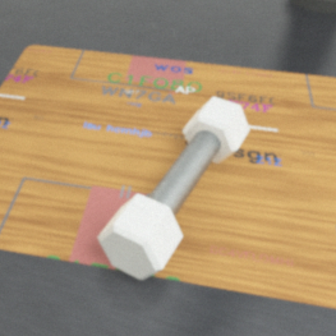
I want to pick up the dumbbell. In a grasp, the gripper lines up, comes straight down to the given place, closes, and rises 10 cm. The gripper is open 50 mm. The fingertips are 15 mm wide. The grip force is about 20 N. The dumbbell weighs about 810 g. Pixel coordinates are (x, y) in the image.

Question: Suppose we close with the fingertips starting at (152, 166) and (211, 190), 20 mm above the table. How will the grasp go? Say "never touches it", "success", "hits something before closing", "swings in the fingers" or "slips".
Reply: success
